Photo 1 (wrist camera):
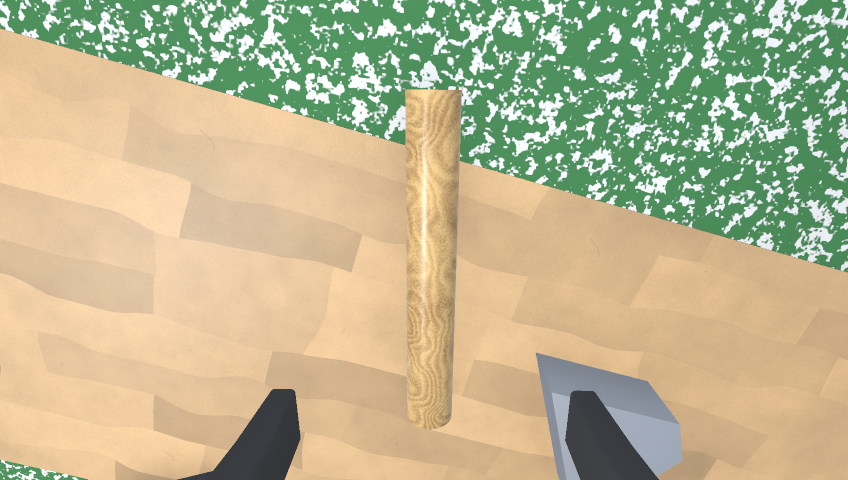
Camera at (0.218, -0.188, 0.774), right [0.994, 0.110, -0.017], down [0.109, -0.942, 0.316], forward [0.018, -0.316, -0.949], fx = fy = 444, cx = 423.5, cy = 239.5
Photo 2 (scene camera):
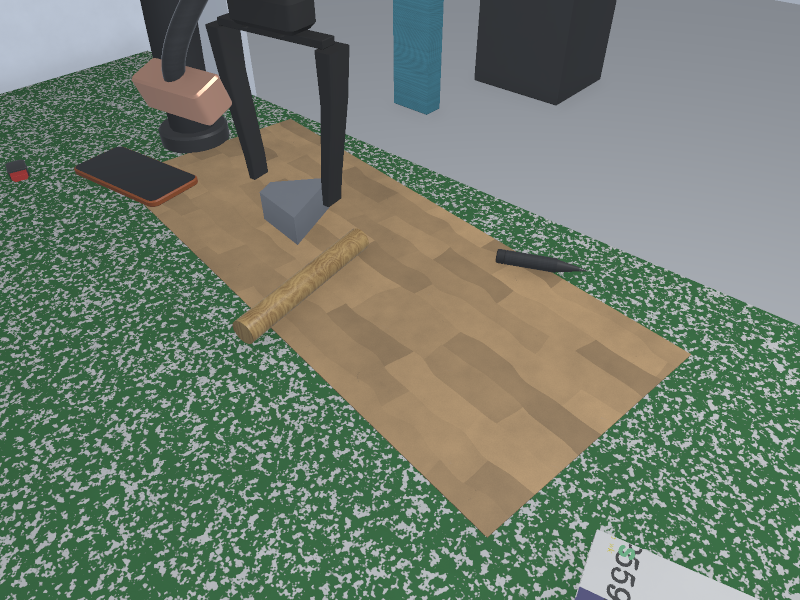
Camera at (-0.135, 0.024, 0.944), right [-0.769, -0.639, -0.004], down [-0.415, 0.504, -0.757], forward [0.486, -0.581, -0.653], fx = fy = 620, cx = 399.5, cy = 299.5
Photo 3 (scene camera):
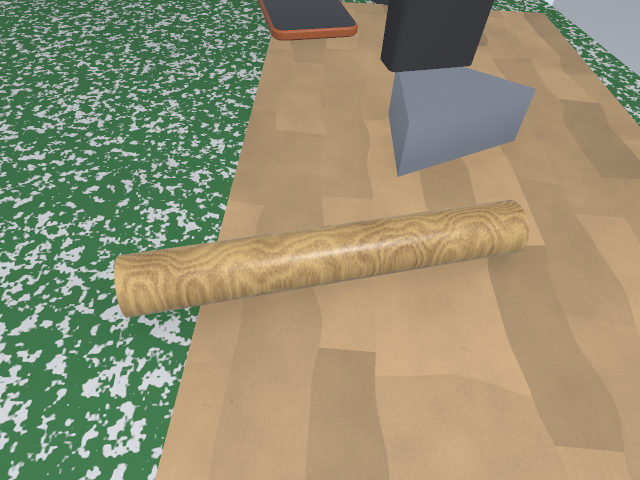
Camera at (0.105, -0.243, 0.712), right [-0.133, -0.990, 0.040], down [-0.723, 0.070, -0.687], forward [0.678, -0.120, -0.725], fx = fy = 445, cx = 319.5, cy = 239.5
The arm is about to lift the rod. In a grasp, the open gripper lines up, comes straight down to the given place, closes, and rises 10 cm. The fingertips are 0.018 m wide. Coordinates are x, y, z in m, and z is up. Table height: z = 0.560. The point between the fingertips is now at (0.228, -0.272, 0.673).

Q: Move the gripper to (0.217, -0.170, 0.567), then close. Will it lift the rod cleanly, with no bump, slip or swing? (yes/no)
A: no

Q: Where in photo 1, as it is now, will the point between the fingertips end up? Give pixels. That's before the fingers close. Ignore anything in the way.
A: (432, 48)

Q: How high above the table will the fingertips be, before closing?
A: 0.007 m

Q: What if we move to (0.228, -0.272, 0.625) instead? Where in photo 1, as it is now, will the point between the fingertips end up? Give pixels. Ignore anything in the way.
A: (432, 328)

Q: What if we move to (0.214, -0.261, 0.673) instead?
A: (383, 376)

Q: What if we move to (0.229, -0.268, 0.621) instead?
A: (436, 312)

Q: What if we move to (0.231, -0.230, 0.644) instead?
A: (455, 241)

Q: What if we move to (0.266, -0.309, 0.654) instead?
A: (530, 477)

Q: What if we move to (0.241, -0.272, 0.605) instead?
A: (462, 307)

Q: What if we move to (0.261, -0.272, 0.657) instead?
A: (536, 391)
